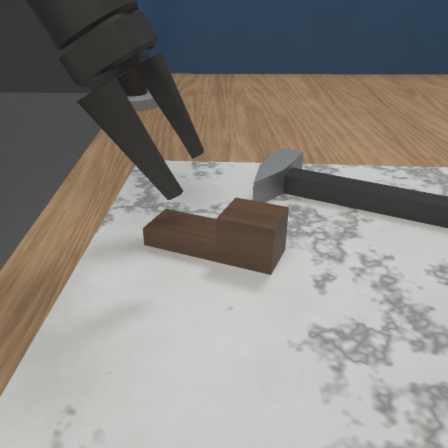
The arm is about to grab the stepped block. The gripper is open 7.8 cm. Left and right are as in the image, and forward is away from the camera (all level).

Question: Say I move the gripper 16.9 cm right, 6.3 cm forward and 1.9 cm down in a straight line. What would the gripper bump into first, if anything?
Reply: Nothing
